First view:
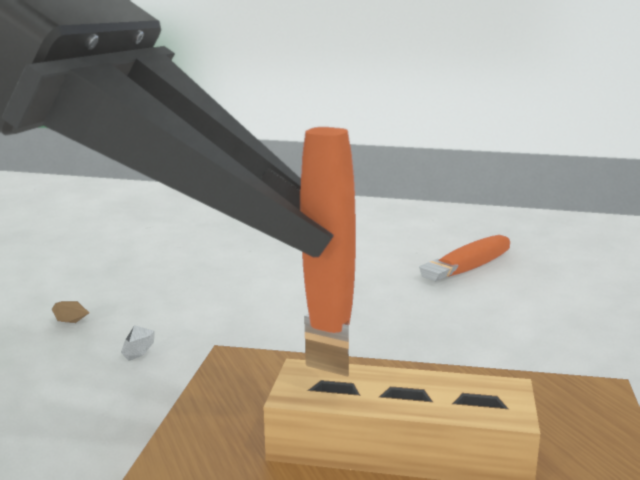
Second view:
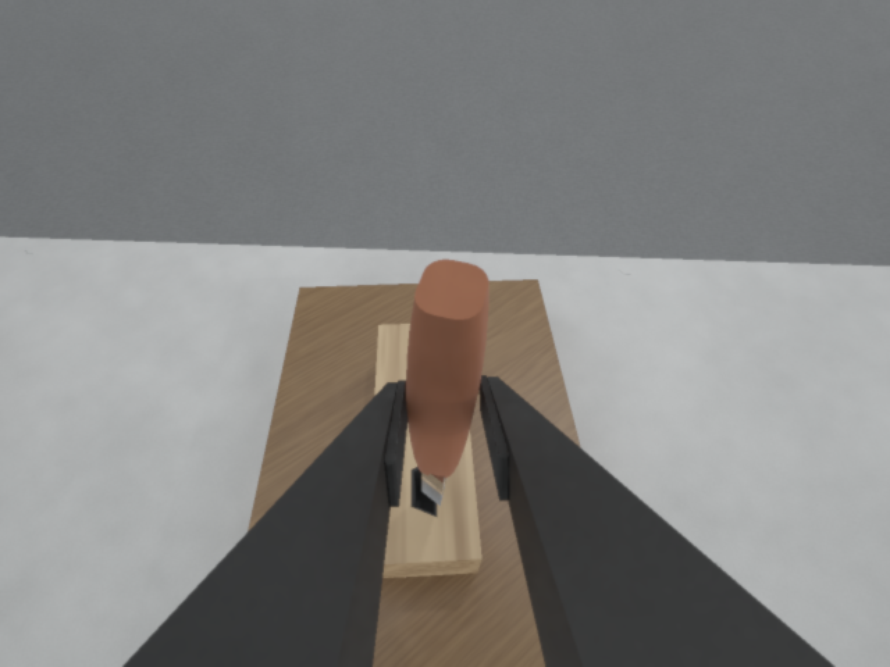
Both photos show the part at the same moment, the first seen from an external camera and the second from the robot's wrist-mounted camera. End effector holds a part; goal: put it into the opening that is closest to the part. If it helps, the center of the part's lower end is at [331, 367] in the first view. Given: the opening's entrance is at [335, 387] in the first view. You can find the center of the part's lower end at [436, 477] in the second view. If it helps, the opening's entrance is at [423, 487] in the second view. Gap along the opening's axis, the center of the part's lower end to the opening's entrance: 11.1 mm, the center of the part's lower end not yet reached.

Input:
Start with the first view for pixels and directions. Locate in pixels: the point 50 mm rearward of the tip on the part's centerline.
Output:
[328, 240]

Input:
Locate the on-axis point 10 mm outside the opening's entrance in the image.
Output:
[335, 363]

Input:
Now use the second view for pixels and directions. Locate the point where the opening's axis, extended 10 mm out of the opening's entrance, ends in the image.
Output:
[422, 476]

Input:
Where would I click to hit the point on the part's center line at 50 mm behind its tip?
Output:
[443, 400]

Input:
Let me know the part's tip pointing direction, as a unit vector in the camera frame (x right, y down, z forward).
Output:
[-0.04, 0.61, 0.79]

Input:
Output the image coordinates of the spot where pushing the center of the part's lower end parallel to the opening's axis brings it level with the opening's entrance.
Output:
[437, 488]

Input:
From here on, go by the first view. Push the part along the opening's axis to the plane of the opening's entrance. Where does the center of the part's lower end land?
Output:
[331, 393]

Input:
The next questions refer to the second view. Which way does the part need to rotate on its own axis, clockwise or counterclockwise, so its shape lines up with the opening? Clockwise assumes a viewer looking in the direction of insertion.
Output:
Counterclockwise

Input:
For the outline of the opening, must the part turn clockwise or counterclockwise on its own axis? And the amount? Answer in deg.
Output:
Counterclockwise, 17°

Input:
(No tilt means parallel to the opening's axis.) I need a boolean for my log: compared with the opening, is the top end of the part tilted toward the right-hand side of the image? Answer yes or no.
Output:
yes

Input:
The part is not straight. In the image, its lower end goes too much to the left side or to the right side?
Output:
left

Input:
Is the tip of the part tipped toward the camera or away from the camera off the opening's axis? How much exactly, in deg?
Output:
0°

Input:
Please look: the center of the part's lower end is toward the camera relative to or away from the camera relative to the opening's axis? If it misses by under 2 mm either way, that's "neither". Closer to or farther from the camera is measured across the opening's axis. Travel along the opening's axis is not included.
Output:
neither

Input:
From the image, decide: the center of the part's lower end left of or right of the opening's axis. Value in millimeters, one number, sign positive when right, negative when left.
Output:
5

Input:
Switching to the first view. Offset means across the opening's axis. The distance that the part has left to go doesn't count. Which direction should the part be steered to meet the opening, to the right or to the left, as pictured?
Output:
It should be steered to the right.

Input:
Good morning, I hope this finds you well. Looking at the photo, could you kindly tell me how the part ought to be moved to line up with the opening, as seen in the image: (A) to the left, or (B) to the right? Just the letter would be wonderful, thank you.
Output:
B
